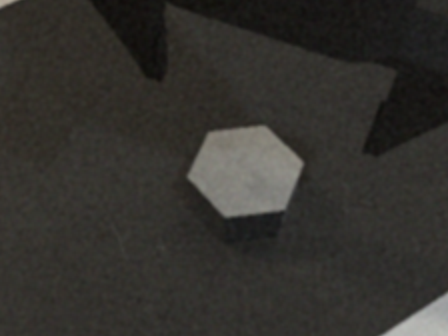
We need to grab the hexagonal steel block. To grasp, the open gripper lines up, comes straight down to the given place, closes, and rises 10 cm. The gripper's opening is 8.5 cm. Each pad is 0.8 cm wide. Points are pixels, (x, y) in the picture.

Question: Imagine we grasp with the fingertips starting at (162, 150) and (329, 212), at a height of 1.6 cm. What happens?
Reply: It's held firmly, and lifts cleanly.
